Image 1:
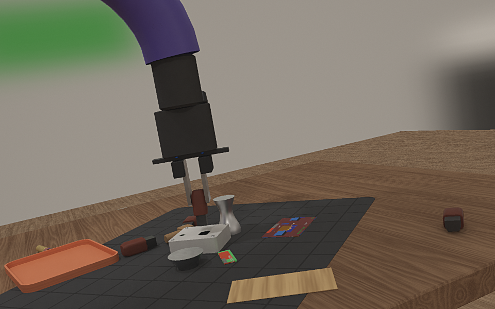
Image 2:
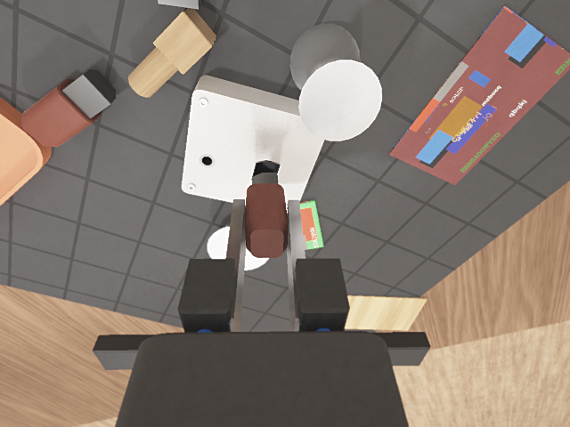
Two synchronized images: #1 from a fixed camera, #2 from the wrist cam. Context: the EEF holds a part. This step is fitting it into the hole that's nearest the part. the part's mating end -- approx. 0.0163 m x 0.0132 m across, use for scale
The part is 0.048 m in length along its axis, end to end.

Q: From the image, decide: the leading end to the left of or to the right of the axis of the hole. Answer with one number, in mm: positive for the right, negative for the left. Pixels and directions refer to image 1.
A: -0.1
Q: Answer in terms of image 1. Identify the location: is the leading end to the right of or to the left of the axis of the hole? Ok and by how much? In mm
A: left, 0.1 mm
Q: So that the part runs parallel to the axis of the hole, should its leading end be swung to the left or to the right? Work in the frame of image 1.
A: right
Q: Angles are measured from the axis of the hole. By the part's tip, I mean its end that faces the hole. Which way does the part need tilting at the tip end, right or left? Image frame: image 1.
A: Right
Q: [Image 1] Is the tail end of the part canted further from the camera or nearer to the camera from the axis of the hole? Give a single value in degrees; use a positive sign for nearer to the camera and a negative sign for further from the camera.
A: -4
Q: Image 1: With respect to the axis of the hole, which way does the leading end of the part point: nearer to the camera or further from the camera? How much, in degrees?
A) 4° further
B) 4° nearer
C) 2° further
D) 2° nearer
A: B
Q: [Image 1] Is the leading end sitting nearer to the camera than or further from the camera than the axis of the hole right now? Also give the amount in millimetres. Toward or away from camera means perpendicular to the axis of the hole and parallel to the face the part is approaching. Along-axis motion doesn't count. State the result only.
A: nearer, 0.1 mm
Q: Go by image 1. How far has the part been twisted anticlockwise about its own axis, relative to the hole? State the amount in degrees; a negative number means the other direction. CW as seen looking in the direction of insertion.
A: 15
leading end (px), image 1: (202, 225)
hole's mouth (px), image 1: (204, 233)
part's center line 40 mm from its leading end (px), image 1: (198, 195)
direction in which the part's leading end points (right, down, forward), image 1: [0.14, 0.99, 0.04]
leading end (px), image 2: (264, 186)
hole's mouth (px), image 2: (265, 174)
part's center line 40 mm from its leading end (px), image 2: (266, 232)
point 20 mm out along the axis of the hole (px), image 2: (264, 195)
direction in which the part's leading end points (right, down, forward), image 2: [-0.06, -0.60, 0.80]
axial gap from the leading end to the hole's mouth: 11.4 mm
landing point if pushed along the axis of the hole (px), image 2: (265, 174)
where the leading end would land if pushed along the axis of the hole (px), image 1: (204, 233)
